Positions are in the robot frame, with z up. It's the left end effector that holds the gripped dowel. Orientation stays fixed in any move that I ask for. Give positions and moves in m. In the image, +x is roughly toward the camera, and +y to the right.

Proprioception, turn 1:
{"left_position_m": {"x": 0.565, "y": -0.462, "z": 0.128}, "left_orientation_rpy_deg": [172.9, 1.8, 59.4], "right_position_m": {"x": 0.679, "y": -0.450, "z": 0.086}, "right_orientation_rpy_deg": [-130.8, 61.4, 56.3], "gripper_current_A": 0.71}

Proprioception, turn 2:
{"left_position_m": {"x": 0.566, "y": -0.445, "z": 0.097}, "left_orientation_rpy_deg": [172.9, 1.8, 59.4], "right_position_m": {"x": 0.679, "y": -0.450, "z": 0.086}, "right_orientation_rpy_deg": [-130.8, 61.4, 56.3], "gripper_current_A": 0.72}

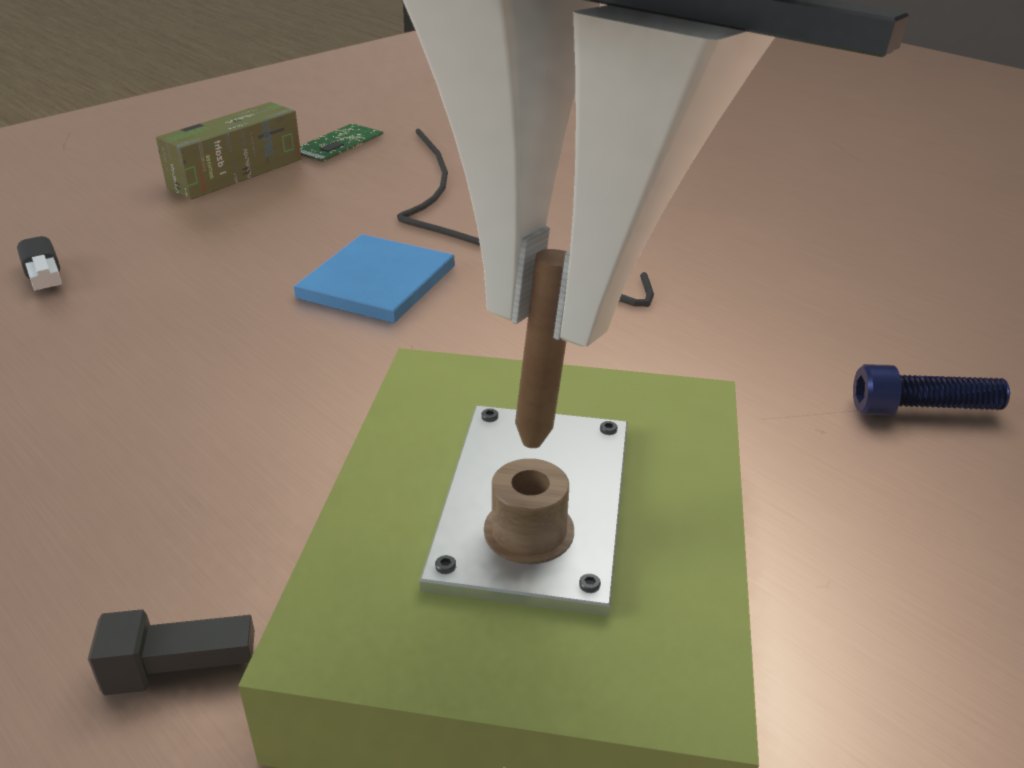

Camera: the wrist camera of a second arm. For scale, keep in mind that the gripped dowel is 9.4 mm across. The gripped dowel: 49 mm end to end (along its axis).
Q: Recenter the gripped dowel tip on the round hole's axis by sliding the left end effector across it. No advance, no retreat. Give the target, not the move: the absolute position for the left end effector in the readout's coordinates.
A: {"x": 0.566, "y": -0.445, "z": 0.097}
